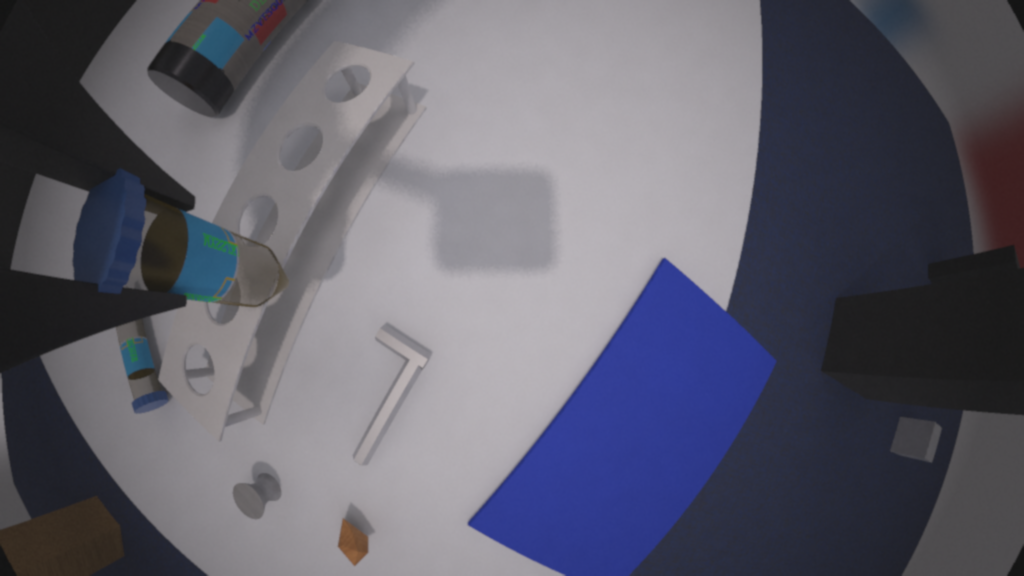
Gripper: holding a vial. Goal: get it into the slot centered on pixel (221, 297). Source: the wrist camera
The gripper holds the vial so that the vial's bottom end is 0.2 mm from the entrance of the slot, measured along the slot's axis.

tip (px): (283, 282)
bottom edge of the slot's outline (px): (218, 323)
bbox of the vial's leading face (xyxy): [278, 275, 289, 289]
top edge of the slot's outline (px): (225, 271)
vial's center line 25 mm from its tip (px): (244, 272)
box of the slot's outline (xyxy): [204, 271, 239, 323]
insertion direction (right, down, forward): [-0.06, 0.11, 0.99]
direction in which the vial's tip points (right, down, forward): [-0.06, 0.11, 0.99]
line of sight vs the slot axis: 44 degrees
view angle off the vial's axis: 34 degrees
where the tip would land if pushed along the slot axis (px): (283, 282)
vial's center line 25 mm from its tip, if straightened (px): (244, 272)

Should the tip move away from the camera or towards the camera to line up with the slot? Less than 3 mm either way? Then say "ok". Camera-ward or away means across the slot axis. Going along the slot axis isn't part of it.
away

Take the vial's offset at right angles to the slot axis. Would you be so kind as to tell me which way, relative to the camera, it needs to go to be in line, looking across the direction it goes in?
Away from the camera

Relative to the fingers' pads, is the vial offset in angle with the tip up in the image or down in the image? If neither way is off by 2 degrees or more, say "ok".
ok
